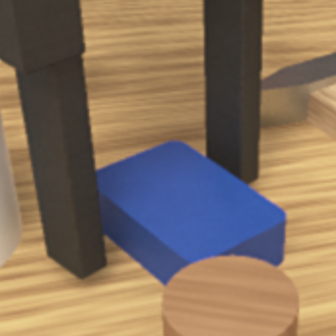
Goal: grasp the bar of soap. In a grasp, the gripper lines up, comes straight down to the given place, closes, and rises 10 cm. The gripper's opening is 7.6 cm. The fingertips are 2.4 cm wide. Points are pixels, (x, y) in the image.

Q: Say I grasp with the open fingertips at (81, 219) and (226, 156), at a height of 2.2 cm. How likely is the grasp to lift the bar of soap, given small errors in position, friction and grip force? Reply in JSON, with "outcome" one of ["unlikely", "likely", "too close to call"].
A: {"outcome": "too close to call"}
